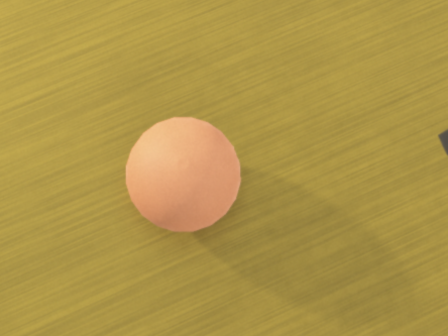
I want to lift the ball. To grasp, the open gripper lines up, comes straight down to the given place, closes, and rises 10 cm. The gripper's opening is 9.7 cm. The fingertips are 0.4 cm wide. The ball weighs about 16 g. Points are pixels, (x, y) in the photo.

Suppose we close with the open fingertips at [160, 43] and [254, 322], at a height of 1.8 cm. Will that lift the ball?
Yes
